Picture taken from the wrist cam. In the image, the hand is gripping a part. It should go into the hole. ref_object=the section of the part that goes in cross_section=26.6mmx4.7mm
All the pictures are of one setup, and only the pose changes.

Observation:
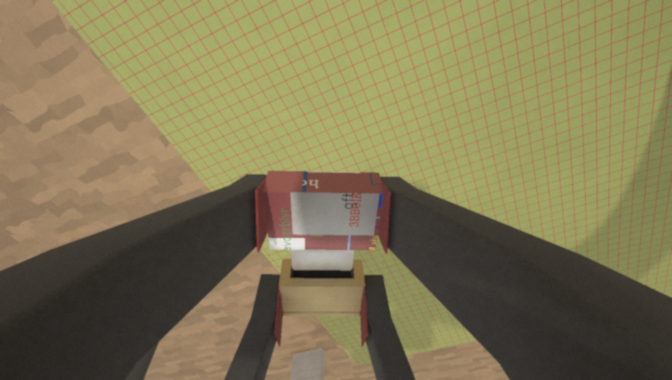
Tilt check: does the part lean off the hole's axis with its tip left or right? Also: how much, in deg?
0 degrees

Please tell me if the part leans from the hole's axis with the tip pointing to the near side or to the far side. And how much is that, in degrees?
0 degrees

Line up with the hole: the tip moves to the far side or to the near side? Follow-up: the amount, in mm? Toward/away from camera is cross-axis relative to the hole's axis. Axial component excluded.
0.0 mm

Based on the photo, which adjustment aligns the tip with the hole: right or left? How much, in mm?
0.0 mm

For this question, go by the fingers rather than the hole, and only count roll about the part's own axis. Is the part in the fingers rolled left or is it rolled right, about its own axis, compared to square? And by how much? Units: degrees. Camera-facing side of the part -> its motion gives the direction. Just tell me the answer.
0 degrees
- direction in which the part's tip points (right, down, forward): [-0.03, 0.79, 0.61]

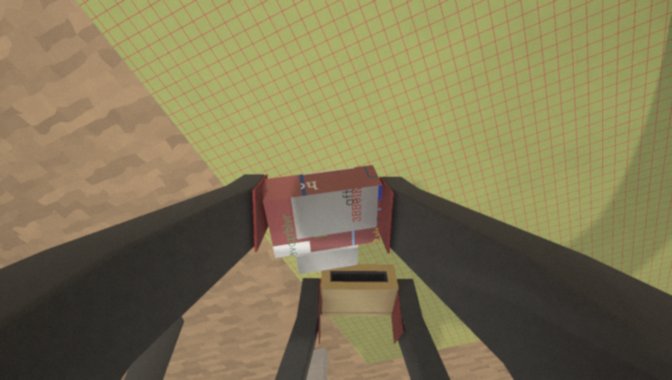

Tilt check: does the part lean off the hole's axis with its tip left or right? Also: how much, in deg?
4 degrees right

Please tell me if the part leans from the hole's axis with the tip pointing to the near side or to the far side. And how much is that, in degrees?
1 degree to the far side

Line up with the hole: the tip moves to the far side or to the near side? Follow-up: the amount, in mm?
10.3 mm to the far side

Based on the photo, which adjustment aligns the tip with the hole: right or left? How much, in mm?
15.1 mm right

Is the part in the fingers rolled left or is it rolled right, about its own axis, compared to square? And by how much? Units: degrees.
9 degrees right
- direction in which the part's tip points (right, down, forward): [0.04, 0.78, 0.62]

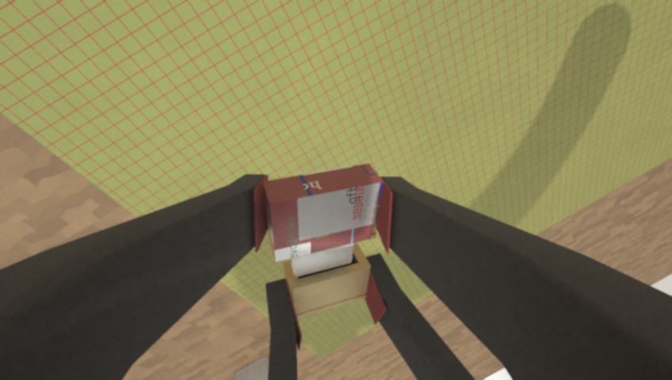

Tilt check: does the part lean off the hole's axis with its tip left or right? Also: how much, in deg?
0 degrees

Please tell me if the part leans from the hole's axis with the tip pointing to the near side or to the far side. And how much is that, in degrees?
0 degrees

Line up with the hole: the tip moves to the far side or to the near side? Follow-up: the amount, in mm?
2.7 mm to the far side

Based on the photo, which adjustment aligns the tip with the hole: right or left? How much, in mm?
2.0 mm right

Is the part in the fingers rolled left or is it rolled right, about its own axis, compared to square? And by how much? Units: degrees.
19 degrees right
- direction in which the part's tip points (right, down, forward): [-0.03, 0.79, 0.61]

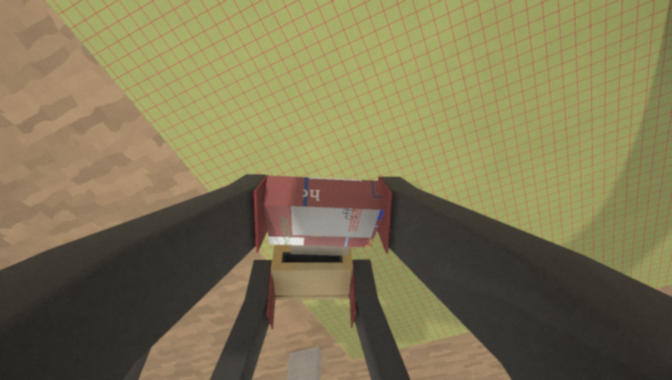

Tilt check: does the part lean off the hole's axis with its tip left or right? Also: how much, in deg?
2 degrees left

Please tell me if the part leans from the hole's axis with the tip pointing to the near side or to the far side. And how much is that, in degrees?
16 degrees to the far side

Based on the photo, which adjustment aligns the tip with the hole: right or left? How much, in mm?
3.3 mm left

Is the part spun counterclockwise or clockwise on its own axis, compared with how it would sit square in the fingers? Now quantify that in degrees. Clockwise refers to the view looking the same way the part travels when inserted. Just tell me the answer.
0 degrees
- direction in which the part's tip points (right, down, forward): [-0.08, 0.59, 0.81]
